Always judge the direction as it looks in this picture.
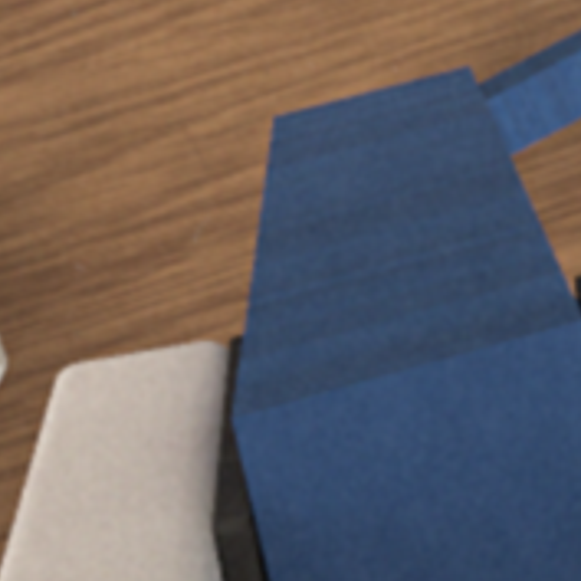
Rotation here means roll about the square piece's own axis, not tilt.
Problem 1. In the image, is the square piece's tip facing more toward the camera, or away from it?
away

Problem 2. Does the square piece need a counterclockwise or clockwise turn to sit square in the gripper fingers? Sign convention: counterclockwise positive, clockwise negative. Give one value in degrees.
-5
